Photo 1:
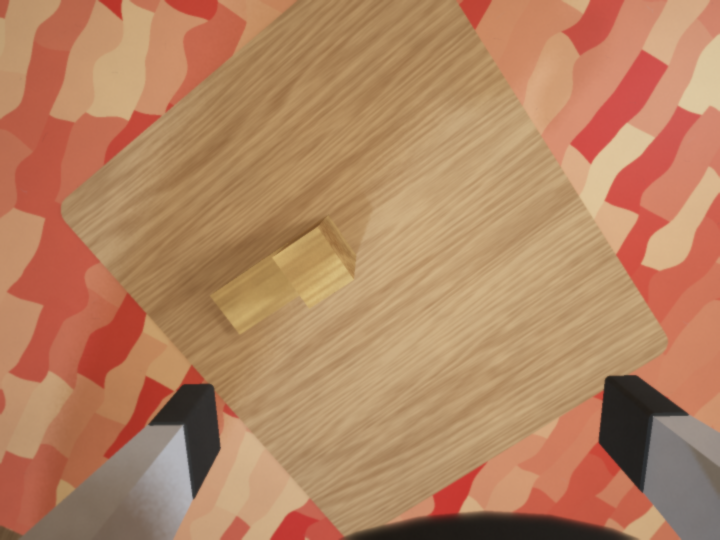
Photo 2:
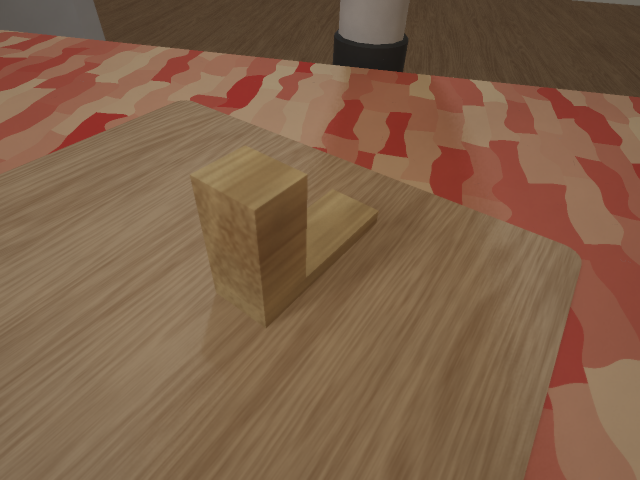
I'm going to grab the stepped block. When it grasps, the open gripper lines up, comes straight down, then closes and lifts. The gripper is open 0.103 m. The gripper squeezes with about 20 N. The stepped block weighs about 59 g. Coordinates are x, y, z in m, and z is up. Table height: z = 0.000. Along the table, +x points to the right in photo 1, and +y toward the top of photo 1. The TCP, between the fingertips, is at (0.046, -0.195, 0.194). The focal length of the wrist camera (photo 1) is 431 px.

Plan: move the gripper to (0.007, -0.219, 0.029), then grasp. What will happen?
The fingers miss it, and close on air.

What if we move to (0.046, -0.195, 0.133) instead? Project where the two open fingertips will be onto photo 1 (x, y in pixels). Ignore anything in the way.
(267, 335) and (520, 329)

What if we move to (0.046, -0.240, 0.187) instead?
(235, 537) and (570, 533)
